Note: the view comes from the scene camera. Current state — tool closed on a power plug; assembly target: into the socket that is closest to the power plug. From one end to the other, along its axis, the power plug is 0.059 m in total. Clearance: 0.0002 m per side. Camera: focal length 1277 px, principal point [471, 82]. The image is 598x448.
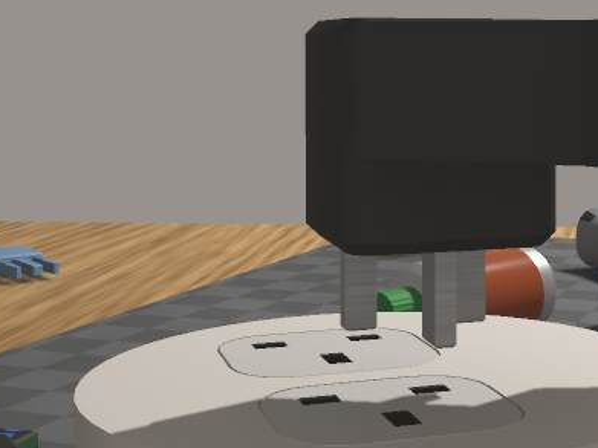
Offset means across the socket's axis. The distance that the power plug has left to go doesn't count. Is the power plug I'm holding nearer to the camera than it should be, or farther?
It's farther than it should be.

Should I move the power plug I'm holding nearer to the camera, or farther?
I should move it nearer.

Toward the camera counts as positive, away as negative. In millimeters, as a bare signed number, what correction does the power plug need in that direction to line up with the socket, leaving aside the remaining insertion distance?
2.5

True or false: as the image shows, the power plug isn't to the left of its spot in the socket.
True
